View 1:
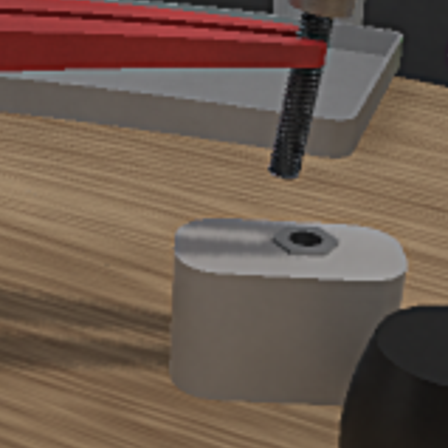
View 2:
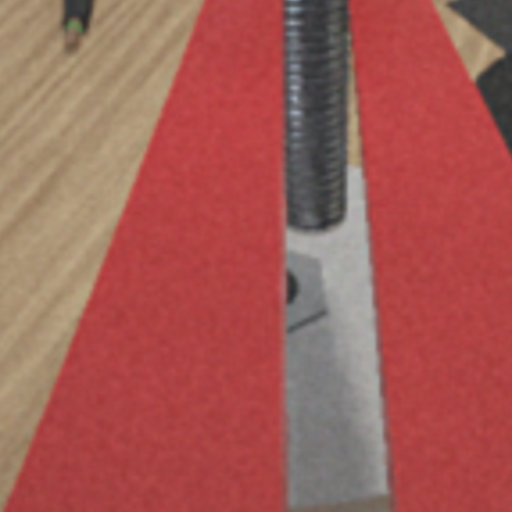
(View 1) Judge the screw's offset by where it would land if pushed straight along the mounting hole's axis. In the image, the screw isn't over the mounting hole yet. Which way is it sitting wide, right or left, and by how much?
Left, 6.9 mm
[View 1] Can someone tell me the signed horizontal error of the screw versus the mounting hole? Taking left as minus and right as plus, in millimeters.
-6.9 mm
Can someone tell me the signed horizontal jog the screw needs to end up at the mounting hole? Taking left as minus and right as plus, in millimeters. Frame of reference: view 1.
+6.9 mm
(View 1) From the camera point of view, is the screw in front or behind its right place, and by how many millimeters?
In front, 6.8 mm
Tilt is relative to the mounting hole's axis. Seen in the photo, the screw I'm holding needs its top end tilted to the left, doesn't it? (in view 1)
Yes
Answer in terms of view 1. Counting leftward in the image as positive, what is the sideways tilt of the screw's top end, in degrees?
-8°
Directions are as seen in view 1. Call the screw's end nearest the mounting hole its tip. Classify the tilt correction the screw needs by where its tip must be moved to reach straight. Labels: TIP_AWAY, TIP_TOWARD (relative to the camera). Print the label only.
TIP_TOWARD
